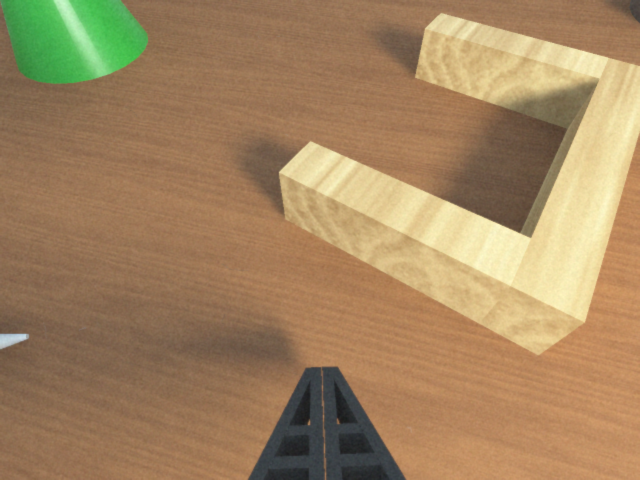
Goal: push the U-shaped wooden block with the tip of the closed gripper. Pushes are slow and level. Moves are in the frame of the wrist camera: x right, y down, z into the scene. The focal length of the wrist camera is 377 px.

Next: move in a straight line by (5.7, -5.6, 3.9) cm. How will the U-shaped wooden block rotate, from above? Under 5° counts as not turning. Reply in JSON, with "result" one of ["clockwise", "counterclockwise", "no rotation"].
{"result": "no rotation"}

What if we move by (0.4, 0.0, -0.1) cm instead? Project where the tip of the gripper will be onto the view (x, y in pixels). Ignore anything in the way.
(337, 384)

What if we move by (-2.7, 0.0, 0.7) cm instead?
(235, 374)

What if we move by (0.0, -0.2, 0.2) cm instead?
(322, 372)
